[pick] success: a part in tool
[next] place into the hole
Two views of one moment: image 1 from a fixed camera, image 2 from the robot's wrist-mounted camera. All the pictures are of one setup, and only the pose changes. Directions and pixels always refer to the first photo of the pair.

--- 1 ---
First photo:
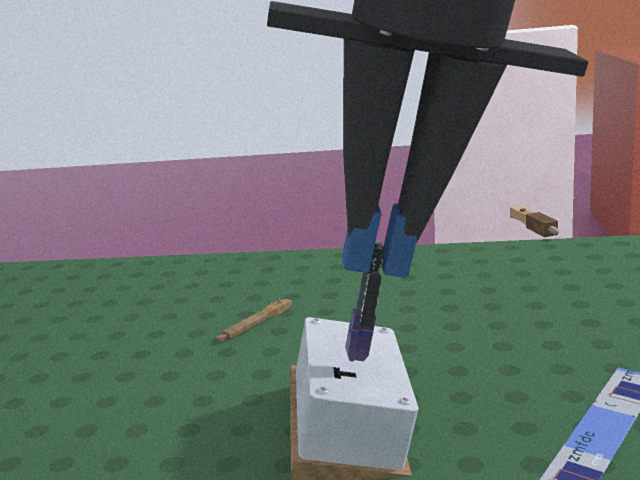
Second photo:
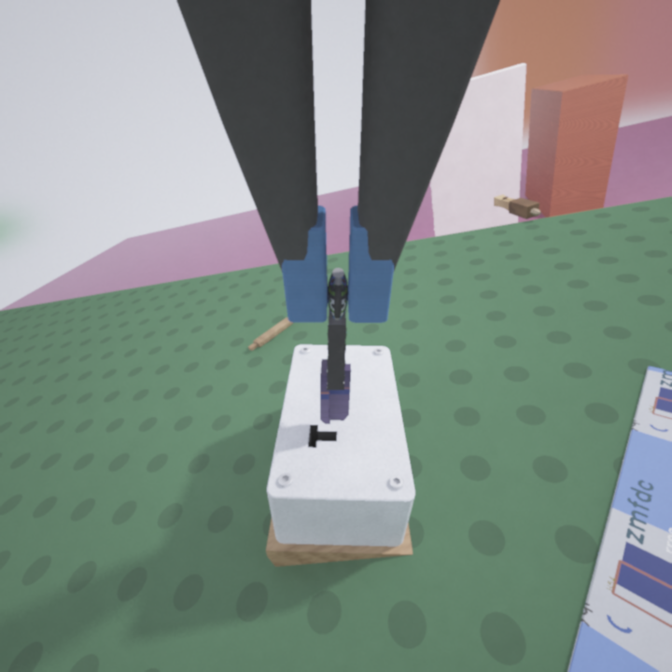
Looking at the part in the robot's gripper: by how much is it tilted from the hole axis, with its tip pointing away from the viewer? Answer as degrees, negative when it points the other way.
-7
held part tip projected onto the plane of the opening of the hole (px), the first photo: (353, 371)
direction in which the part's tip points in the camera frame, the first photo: [-0.17, 0.97, 0.18]

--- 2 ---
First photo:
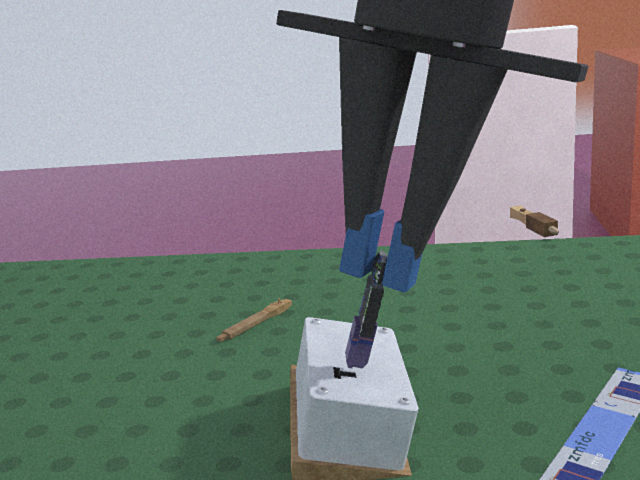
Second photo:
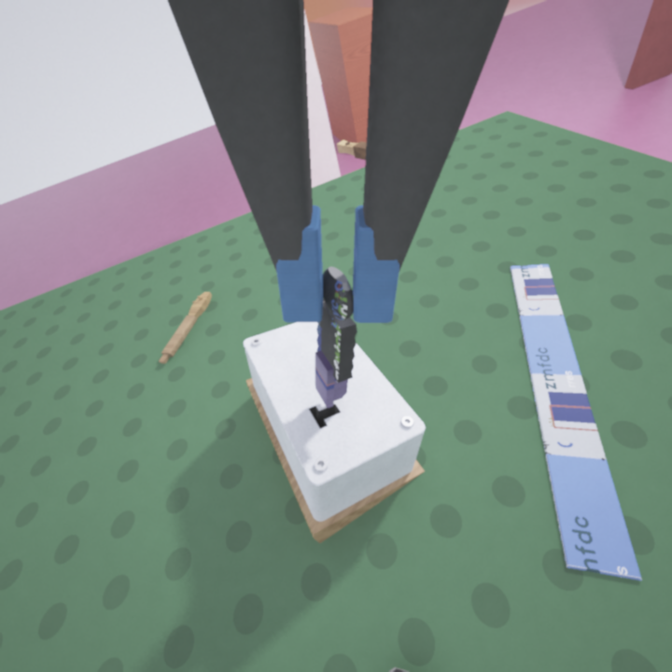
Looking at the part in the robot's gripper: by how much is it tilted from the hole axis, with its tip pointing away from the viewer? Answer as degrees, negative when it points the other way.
-1
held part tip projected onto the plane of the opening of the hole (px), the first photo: (353, 371)
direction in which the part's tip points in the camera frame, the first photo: [-0.21, 0.93, 0.29]

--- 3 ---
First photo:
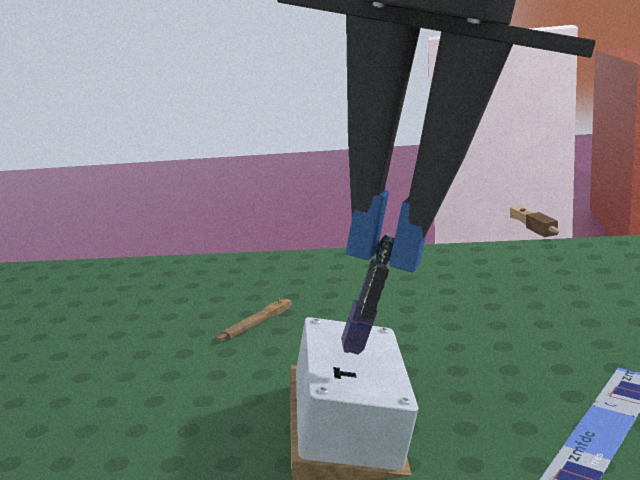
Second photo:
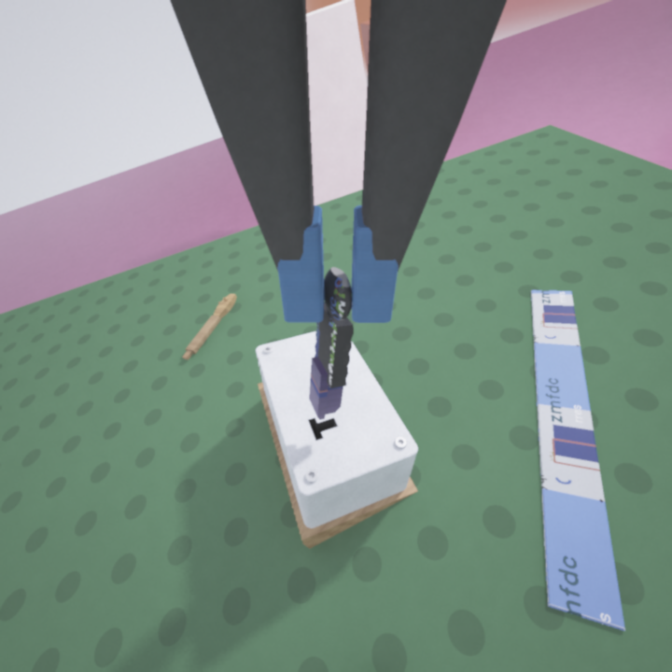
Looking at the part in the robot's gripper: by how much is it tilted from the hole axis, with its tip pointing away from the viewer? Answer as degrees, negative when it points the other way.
-9
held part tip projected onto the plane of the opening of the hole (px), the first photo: (345, 376)
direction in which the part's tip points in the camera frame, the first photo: [-0.30, 0.94, 0.16]

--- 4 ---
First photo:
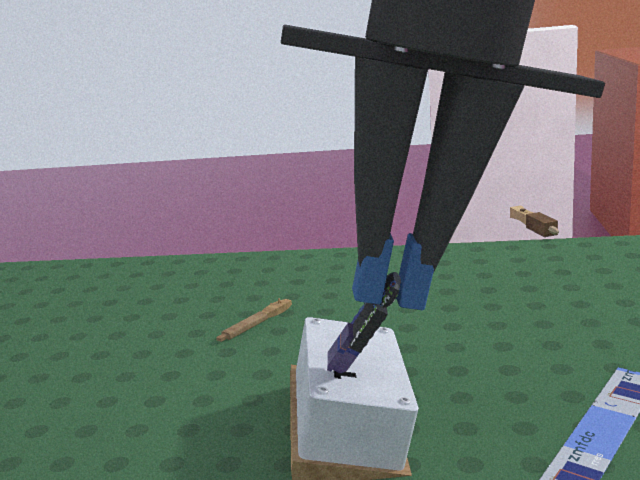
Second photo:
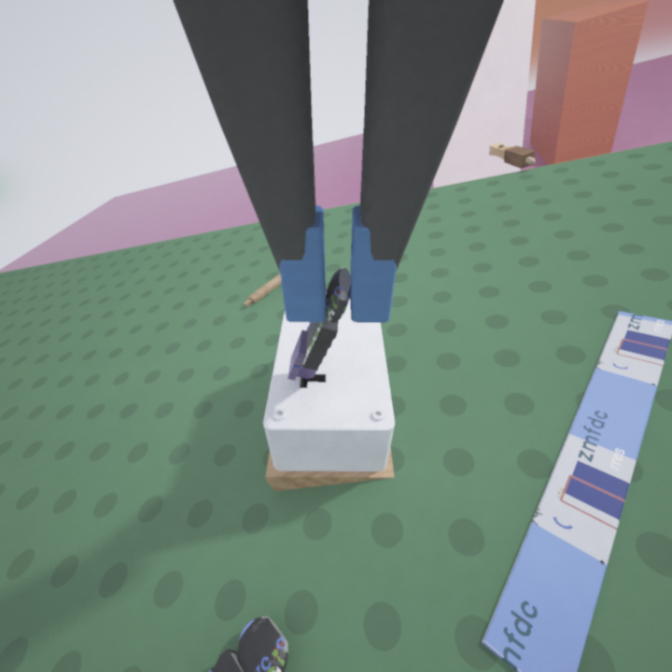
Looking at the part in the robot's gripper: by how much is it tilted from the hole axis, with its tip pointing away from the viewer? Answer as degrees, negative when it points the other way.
8
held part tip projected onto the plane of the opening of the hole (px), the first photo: (333, 371)
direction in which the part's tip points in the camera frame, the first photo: [-0.47, 0.77, 0.43]
